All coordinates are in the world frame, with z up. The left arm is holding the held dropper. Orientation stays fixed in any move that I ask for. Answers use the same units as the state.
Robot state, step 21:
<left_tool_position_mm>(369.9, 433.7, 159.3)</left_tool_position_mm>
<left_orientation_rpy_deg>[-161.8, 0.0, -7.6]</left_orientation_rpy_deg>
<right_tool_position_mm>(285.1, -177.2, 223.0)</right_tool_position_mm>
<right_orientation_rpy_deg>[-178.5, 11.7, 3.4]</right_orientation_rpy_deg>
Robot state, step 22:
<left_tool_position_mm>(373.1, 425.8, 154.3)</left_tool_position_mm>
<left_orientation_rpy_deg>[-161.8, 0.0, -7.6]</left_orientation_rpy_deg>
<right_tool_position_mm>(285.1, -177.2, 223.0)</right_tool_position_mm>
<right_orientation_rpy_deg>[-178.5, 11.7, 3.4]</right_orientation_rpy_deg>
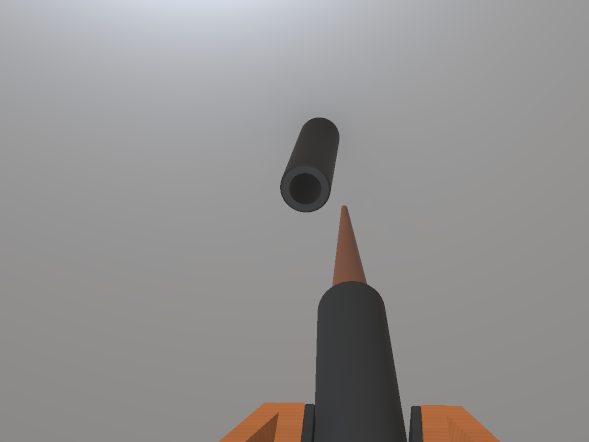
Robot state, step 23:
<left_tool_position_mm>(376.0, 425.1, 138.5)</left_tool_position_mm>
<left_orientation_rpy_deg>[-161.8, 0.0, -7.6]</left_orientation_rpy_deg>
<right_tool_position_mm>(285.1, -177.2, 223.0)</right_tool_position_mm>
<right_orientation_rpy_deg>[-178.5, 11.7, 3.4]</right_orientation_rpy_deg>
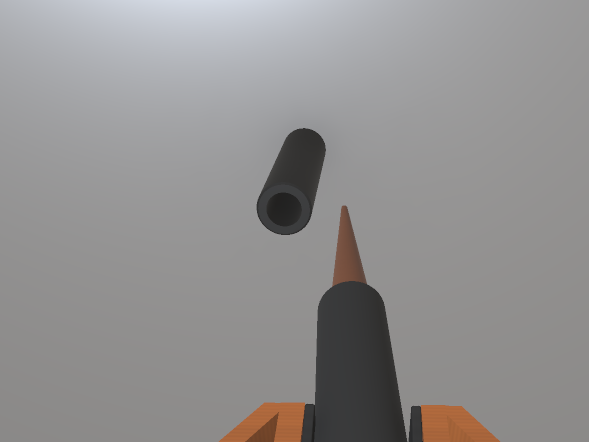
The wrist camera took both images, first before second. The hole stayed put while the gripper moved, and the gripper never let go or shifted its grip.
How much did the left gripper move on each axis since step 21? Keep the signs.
(6.1, -8.6, -20.8)
